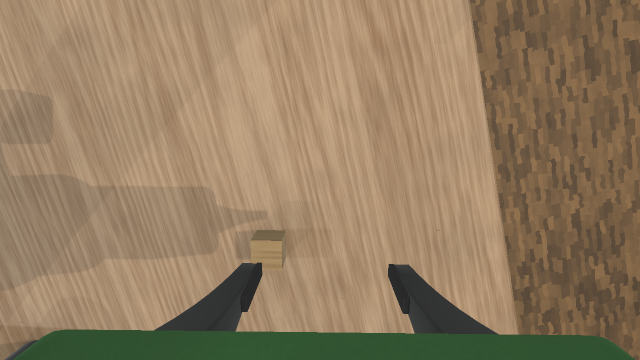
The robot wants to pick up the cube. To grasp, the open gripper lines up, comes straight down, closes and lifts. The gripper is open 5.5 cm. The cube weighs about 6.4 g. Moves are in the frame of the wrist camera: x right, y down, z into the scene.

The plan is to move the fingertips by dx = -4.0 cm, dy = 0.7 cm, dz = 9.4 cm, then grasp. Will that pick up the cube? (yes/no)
yes

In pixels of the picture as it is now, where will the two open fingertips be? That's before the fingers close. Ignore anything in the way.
[230, 242] and [306, 243]
